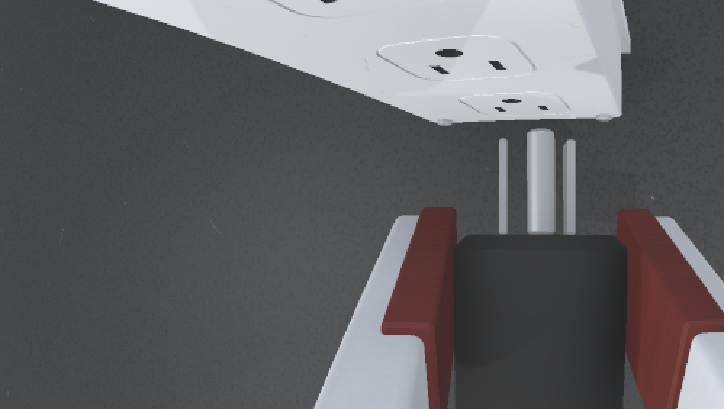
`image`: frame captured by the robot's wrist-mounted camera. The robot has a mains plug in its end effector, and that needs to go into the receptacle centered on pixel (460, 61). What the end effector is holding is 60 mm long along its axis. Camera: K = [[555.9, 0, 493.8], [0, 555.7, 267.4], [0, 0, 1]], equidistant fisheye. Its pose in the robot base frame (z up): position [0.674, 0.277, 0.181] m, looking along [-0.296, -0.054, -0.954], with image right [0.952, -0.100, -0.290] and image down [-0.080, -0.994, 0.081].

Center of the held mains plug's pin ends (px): [538, 136]
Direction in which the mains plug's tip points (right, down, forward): [0.00, -1.00, -0.06]
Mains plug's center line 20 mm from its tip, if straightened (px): [536, 245]
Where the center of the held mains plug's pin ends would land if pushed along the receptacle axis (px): [538, 49]
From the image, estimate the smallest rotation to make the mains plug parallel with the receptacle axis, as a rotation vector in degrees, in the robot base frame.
[1, 0, -1]
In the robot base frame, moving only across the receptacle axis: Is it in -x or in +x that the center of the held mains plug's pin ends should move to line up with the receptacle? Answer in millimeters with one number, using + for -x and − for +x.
16.9
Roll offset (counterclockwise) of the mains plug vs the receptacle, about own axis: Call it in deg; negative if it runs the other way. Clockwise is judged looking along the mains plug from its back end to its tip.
-16.8
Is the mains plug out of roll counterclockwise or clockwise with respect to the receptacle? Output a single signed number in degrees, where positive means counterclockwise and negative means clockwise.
-16.8
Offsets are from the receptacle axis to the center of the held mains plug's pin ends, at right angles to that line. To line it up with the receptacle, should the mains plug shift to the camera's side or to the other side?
the other side
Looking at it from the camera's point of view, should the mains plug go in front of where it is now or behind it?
behind
